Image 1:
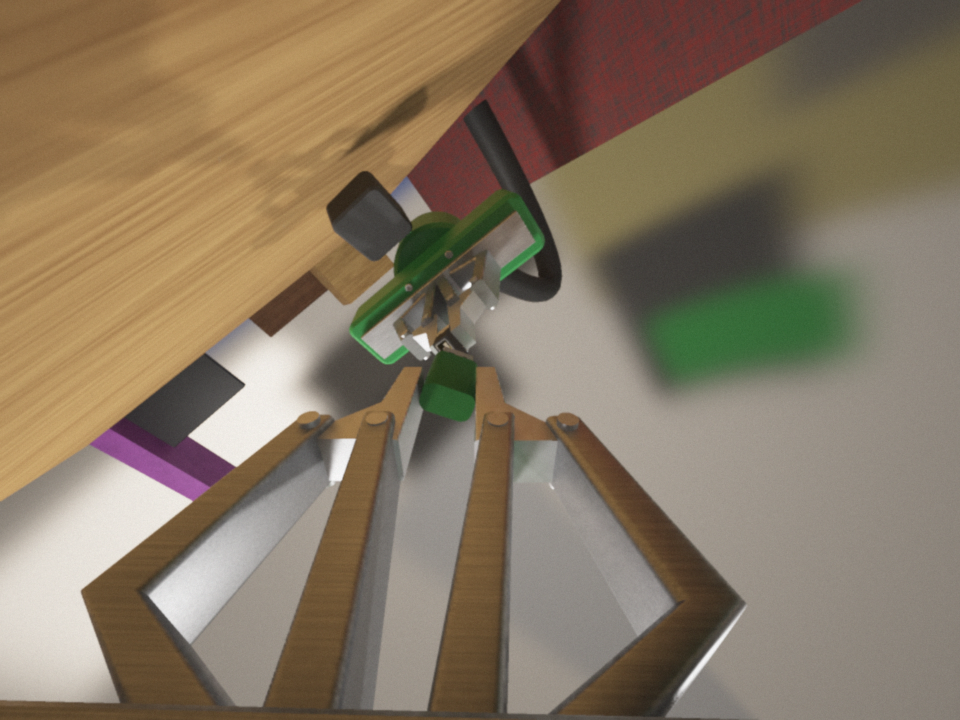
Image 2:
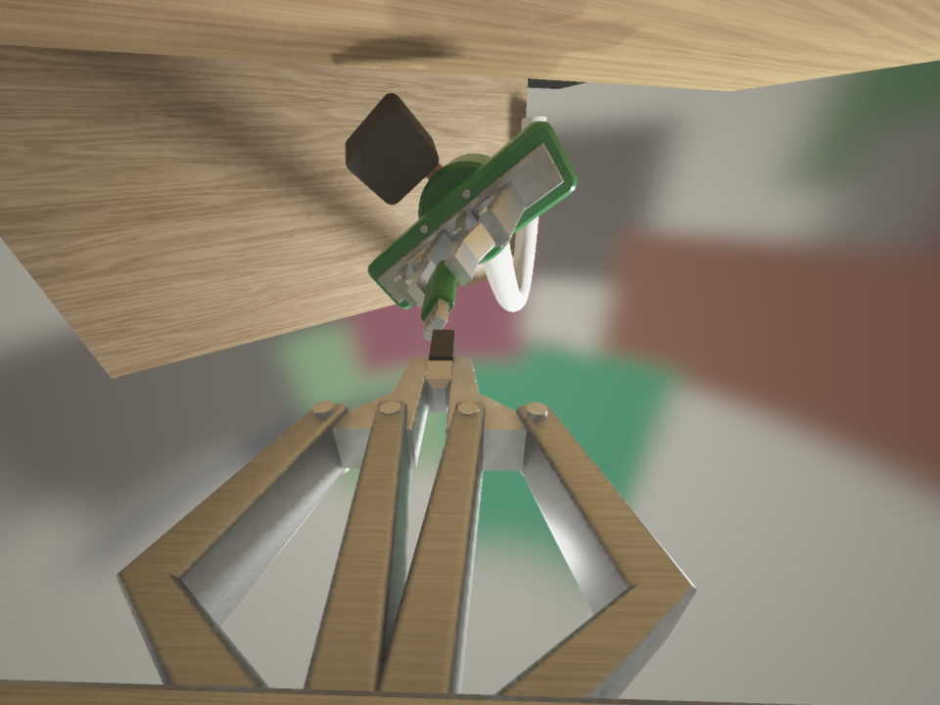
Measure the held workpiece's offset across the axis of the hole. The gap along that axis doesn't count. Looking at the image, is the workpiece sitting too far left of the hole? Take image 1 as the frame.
No
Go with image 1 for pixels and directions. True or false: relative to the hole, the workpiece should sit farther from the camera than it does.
True
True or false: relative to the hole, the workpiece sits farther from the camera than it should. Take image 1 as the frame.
False
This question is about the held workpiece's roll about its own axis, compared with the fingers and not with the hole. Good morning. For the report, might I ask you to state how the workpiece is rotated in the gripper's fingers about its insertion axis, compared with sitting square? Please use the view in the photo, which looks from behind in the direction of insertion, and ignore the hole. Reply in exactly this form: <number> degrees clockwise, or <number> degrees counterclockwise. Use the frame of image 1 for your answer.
20 degrees clockwise
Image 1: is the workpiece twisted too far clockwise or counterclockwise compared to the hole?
counterclockwise
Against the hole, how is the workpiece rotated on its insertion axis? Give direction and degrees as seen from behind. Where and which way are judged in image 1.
Anticlockwise 33°
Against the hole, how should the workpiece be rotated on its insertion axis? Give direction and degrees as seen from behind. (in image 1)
Clockwise 33°
